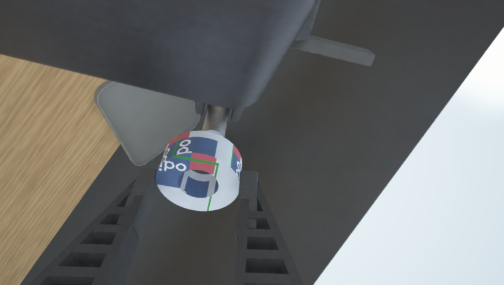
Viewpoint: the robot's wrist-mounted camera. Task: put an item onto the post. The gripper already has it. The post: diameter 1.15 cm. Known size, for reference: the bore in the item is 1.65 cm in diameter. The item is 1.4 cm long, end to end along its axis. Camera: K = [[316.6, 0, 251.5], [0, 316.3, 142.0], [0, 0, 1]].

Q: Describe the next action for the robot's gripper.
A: It's lined up and straight, so push it straight on.
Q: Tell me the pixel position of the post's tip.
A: (212, 139)
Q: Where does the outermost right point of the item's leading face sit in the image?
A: (240, 168)
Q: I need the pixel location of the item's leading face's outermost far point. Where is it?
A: (198, 186)
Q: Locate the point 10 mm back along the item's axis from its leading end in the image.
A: (199, 177)
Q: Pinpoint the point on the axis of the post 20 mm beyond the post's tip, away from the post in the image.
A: (205, 168)
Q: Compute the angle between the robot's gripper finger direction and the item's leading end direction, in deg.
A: 0
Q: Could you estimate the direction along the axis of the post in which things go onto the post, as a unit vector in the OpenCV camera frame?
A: [0.04, -0.63, 0.77]
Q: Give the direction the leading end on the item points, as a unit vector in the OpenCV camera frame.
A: [0.04, -0.63, 0.77]
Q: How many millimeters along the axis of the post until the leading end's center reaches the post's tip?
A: 17 mm
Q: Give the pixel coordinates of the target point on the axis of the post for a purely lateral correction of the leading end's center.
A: (206, 163)
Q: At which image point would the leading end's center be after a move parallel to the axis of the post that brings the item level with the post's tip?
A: (208, 136)
